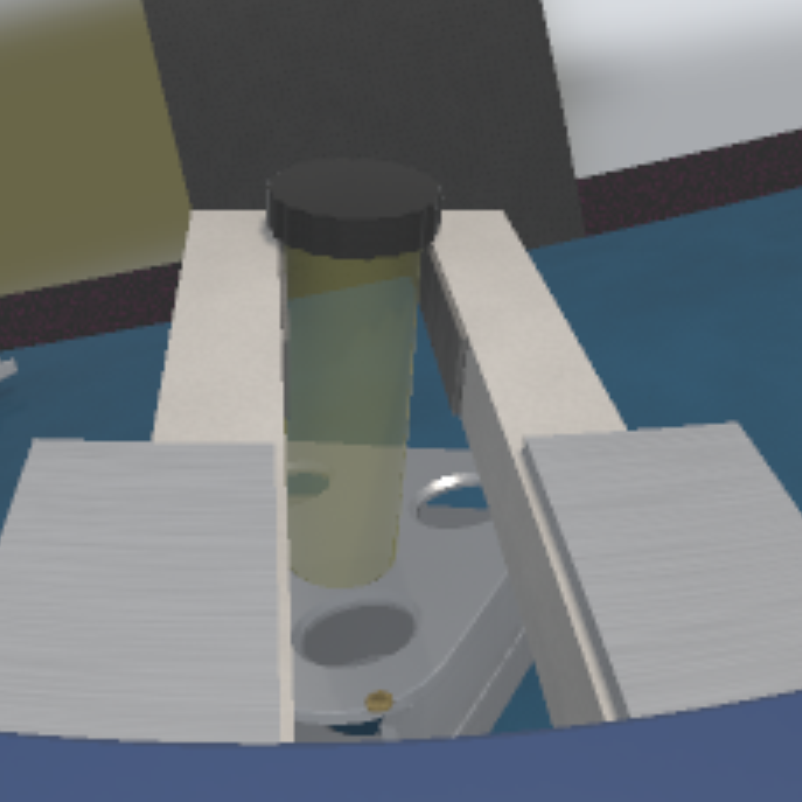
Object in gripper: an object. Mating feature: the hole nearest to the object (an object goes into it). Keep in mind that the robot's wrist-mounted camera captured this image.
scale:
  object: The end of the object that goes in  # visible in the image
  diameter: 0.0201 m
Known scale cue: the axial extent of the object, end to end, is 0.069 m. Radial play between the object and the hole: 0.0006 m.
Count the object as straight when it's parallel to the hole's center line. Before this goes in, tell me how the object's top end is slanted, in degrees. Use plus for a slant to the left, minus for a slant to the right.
-12°
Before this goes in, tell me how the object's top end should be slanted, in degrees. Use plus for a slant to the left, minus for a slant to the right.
+12°
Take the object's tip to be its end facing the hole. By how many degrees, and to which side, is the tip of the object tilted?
12° to the left
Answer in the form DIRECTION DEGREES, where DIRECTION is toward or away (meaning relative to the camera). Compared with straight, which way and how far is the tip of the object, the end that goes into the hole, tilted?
away 12
